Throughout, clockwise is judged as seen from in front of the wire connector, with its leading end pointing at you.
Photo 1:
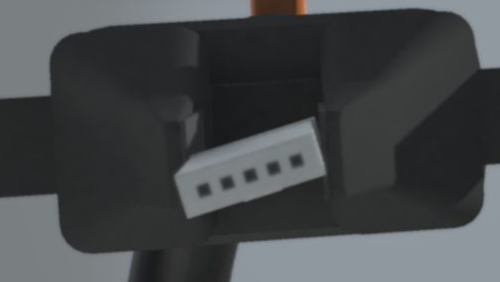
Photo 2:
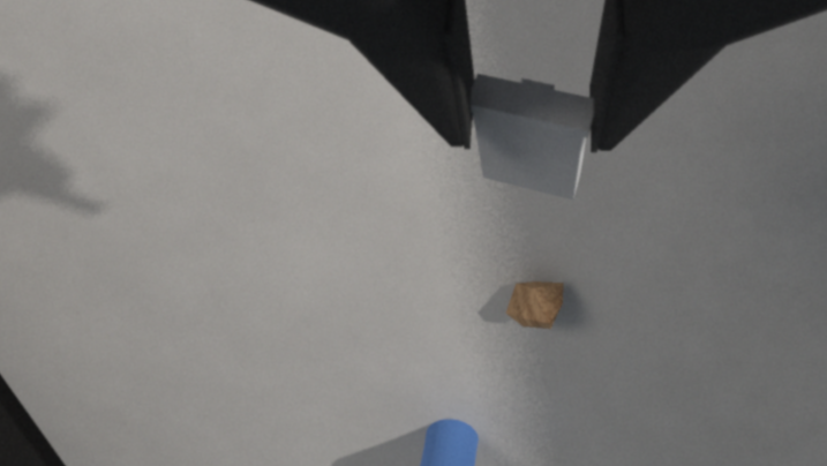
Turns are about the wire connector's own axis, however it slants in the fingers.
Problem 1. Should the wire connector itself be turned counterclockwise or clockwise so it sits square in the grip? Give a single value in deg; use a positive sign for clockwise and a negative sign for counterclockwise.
14
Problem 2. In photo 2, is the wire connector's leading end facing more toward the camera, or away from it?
away
